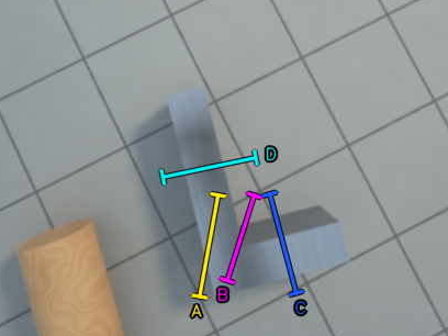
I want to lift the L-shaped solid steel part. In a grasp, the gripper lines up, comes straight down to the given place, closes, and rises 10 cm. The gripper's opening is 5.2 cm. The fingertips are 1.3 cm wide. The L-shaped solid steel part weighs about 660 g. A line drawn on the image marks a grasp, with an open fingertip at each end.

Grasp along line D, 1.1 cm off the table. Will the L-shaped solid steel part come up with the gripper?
Yes.
